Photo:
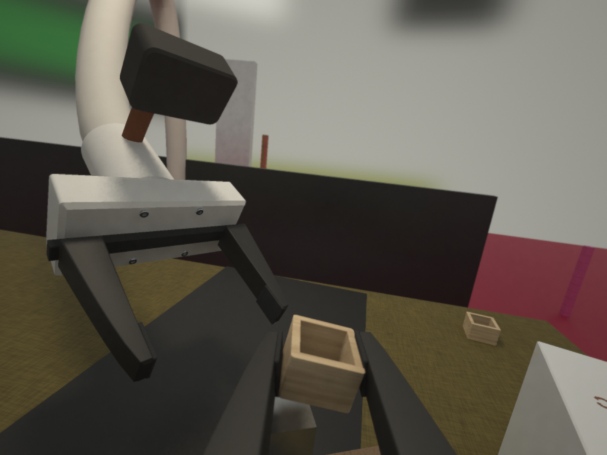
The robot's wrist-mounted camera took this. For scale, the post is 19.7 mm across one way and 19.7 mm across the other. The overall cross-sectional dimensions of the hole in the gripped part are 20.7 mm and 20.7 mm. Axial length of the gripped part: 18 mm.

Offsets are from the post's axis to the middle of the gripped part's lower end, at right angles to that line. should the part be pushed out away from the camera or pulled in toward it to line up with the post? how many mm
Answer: pulled in toward the camera, 3.7 mm
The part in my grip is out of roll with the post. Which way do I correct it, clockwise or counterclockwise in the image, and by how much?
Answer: Counterclockwise, by 14.3°.
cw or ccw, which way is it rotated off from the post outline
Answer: cw
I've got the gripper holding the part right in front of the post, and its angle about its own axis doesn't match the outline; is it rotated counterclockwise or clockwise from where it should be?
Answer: It's rotated 14.3° clockwise from where it should be.
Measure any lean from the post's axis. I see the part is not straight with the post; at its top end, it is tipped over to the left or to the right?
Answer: It is tipped to the right.
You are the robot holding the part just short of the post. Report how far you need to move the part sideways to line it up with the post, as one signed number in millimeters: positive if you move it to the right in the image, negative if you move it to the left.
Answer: -9.1 mm
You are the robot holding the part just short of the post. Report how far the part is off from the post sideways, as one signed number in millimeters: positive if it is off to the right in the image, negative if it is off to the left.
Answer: +9.1 mm
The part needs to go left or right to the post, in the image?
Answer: Left
